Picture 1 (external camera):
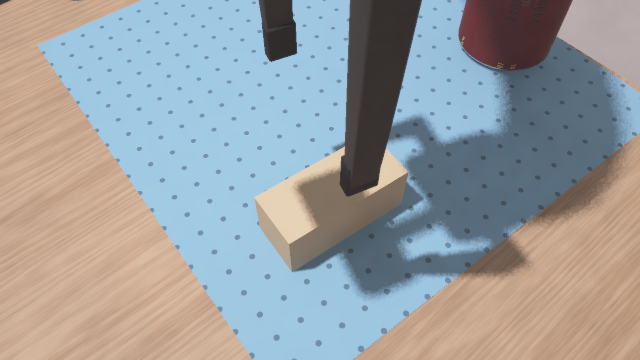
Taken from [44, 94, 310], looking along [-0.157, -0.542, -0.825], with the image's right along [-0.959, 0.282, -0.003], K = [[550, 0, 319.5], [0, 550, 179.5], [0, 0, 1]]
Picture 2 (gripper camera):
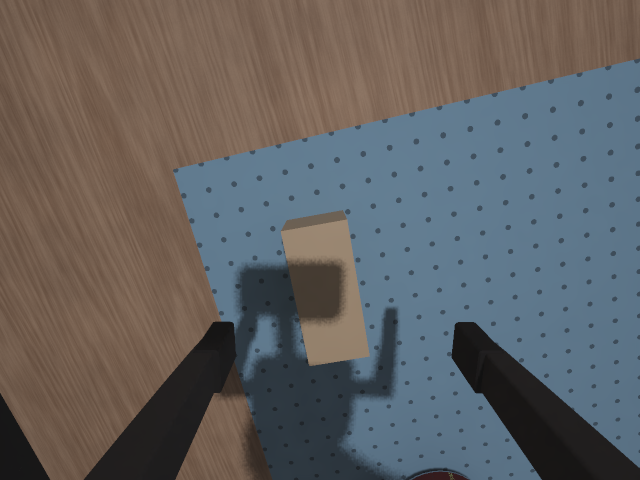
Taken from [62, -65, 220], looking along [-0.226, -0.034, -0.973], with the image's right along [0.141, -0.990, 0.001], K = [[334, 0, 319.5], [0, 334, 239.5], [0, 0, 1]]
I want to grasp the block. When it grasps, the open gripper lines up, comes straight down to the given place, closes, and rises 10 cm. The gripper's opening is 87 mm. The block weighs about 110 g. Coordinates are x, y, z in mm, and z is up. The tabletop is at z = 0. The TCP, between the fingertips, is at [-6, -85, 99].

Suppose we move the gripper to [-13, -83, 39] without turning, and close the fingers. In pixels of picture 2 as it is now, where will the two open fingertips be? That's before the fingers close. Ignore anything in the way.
[256, 297] and [406, 297]

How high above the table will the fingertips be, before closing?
39 mm

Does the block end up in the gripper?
No

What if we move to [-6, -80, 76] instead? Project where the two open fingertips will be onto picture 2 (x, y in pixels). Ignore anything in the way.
[237, 312] and [423, 313]

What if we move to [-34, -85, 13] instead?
[263, 311] and [393, 311]

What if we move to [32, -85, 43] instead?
[266, 221] and [428, 222]

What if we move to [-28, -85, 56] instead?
[251, 336] and [412, 336]

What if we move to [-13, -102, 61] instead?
[285, 318] and [453, 319]

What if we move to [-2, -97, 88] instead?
[271, 322] and [473, 322]

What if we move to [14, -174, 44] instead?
[423, 276] and [579, 276]

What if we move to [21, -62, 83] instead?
[195, 257] and [399, 258]
